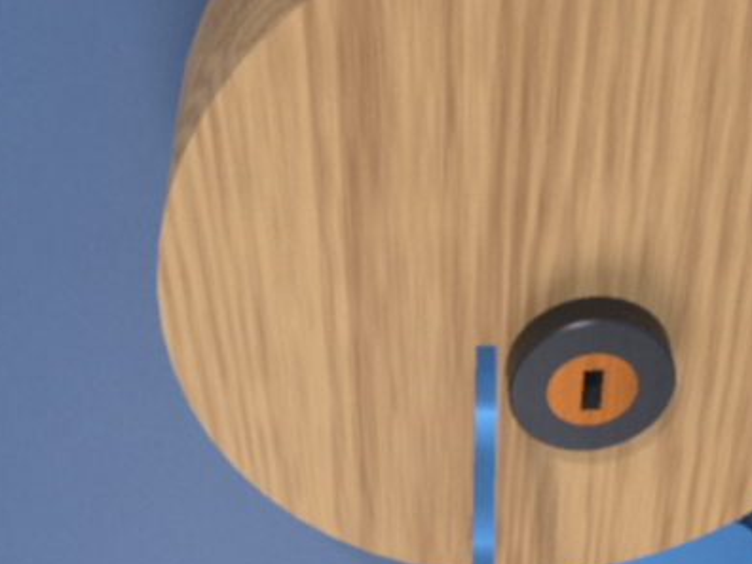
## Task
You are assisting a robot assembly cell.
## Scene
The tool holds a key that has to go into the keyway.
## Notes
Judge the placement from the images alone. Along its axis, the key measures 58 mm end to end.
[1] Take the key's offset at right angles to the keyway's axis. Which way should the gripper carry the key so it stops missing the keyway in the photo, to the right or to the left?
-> It should carry it to the right.
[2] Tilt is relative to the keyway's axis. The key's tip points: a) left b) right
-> b
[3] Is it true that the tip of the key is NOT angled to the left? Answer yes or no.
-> yes
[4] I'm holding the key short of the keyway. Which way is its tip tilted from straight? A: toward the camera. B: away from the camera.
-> A
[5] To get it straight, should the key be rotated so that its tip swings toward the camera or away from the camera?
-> Away from the camera
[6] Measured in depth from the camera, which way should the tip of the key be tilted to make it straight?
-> Away from the camera
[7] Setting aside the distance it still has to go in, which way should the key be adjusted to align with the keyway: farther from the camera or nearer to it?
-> Farther
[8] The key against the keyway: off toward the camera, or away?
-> toward the camera
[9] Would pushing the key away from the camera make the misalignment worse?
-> No
